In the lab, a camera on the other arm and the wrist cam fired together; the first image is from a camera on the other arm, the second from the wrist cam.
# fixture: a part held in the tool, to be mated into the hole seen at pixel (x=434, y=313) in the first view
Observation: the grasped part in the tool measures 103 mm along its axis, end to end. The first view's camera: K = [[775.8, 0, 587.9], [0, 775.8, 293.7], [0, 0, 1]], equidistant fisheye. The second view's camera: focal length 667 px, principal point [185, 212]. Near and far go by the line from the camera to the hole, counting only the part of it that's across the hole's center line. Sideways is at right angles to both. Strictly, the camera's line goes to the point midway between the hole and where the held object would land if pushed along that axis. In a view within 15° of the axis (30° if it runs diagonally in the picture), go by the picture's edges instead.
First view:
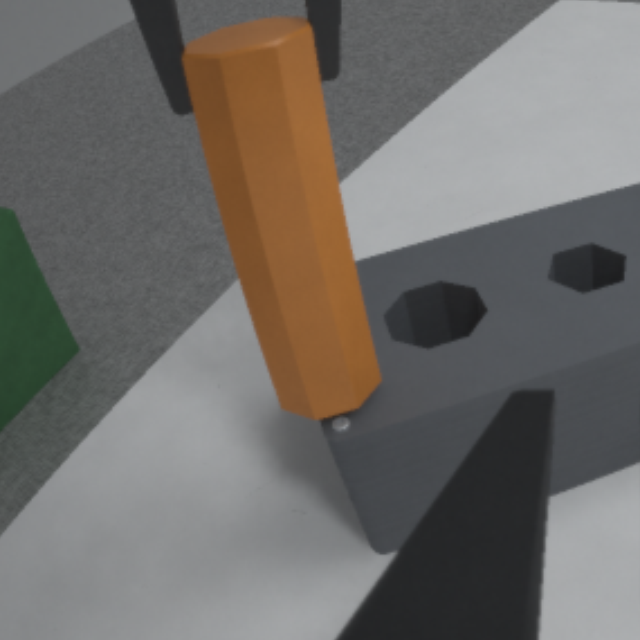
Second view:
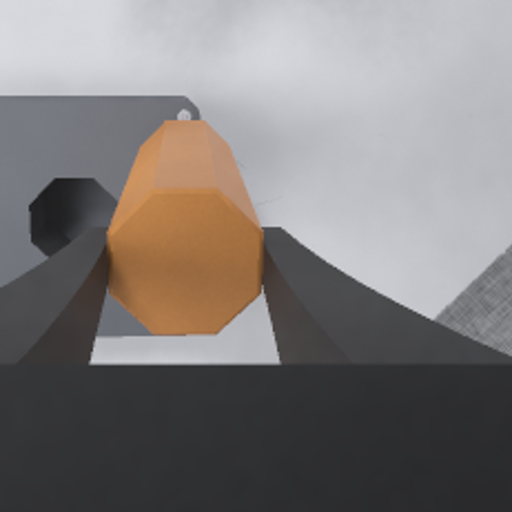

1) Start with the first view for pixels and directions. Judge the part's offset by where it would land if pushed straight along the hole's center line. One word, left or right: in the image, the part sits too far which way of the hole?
left
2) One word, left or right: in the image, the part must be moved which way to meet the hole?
right
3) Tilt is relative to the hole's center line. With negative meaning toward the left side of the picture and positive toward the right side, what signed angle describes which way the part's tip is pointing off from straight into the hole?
-2°
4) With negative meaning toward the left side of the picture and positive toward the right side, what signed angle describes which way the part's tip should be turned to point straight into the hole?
+2°
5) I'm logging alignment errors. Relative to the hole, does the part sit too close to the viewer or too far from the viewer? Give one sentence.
It sits too close to the viewer.
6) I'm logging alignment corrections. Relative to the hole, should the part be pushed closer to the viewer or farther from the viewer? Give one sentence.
It should be pushed farther from the viewer.
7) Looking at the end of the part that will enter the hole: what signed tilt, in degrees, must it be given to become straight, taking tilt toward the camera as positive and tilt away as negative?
-3°
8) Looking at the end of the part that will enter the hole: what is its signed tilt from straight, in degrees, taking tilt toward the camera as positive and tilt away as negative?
3°
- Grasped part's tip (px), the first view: [328, 384]
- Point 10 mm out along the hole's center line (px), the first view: [429, 288]
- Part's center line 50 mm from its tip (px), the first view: [288, 234]
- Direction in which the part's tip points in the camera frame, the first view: [0.03, 0.83, 0.56]
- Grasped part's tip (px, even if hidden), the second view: [185, 163]
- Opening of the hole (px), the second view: [75, 223]
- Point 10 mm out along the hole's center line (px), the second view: [72, 229]
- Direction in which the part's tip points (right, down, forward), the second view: [0.00, -0.26, 0.97]
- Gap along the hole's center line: 2.8 mm
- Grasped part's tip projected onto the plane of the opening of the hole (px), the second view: [184, 162]
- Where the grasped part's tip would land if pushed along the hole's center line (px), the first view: [331, 390]
